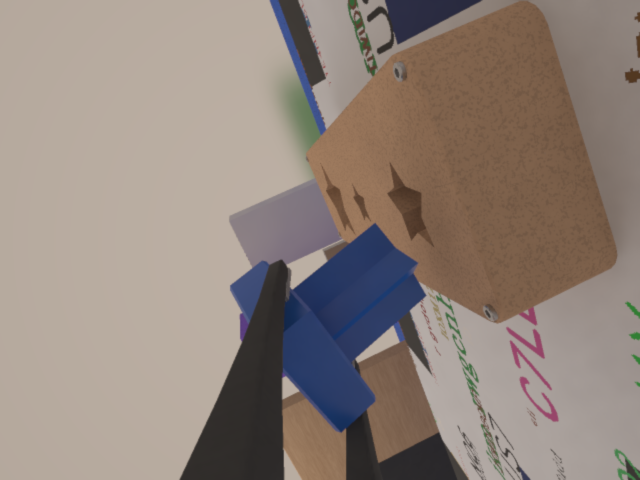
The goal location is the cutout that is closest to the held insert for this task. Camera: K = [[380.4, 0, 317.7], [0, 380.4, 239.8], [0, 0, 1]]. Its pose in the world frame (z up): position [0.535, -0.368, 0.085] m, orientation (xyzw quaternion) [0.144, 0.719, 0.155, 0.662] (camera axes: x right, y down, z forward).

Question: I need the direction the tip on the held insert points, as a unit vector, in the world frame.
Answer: [0.11, -0.23, -0.97]
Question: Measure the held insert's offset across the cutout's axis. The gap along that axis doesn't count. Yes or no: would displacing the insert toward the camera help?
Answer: No
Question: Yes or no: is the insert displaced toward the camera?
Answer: Yes
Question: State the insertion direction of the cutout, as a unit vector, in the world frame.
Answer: [0.00, 0.00, -1.00]
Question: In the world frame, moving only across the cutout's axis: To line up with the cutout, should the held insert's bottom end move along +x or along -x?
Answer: +x
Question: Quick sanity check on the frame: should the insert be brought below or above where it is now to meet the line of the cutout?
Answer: Above
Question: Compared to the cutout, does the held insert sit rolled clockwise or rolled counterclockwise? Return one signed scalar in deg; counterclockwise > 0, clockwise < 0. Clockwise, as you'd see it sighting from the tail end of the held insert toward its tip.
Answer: -17.2
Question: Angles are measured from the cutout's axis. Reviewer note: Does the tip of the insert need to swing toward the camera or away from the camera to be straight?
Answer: The tip needs to swing 5.0° toward the camera.
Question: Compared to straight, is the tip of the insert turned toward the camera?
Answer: No
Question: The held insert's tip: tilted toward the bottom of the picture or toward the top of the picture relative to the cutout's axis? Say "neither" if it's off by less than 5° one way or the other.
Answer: up
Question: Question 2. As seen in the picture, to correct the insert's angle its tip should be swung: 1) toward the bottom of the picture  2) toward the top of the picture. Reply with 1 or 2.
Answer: 1
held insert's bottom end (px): [394, 258]
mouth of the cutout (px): [407, 207]
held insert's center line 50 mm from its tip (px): [284, 351]
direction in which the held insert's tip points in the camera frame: [0.77, -0.61, 0.18]
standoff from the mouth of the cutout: 14.1 mm
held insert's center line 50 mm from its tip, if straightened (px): [266, 318]
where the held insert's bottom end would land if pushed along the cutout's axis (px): [429, 242]
